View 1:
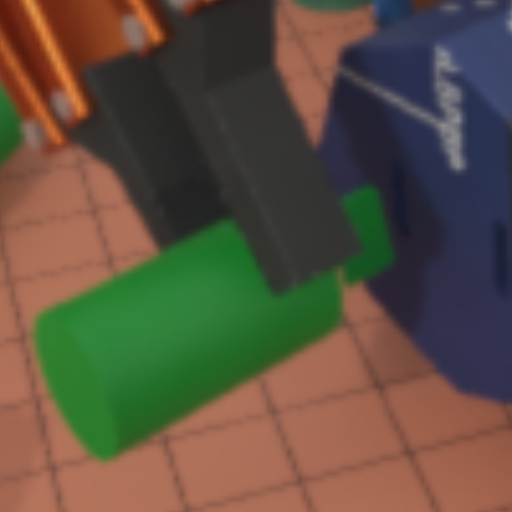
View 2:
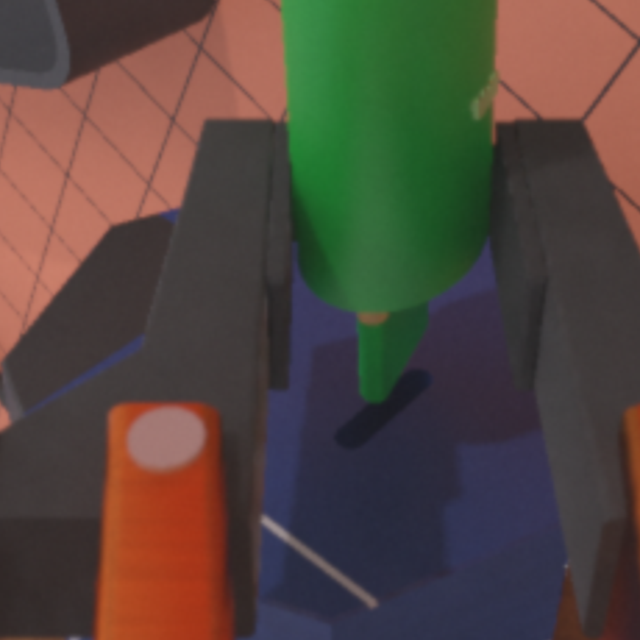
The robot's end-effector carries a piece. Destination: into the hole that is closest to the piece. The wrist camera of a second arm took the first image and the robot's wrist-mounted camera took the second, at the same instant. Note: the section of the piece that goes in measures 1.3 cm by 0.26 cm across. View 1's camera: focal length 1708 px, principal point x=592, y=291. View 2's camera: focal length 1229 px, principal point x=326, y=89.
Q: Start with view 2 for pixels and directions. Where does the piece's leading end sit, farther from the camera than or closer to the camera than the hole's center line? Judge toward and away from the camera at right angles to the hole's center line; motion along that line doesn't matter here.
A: Farther
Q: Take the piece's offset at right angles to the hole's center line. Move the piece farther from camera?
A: No
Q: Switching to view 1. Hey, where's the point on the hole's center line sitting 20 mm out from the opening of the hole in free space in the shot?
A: x=292, y=255
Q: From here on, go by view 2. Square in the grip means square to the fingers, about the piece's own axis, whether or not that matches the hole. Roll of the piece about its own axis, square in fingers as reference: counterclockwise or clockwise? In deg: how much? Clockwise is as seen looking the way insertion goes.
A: Clockwise, 25°
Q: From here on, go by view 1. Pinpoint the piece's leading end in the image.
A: x=380, y=224
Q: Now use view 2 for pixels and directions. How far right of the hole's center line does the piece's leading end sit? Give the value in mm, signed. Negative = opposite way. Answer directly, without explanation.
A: 1
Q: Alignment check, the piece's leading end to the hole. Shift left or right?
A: Left
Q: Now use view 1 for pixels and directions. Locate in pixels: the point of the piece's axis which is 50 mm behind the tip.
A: x=96, y=376
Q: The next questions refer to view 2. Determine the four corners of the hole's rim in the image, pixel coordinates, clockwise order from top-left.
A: x=328, y=437, x=414, y=364, x=438, y=378, x=352, y=453
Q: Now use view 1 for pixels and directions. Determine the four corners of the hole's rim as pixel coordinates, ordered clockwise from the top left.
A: x=390, y=158, x=403, y=165, x=409, y=239, x=396, y=231
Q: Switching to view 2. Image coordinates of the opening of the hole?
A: x=385, y=407
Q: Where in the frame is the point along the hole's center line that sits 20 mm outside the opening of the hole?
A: x=395, y=243
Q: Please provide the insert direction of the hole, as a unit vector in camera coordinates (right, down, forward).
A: [-0.02, 0.86, 0.52]
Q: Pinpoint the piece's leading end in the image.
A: x=395, y=358
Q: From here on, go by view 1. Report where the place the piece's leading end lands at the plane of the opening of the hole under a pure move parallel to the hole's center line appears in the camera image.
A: x=403, y=212
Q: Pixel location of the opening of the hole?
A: x=399, y=199
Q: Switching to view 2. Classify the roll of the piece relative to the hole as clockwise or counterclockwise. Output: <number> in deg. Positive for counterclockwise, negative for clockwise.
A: 16
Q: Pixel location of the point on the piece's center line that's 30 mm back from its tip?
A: x=392, y=91
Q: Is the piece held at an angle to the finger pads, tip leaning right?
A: Yes
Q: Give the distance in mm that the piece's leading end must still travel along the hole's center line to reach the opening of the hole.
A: 4 mm
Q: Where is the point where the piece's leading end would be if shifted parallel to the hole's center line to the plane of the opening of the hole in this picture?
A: x=393, y=391
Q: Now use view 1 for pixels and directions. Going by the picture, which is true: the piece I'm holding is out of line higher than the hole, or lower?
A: lower
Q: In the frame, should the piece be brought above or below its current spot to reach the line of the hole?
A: Above
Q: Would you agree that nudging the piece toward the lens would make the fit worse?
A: No
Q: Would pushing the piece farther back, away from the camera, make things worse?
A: Yes
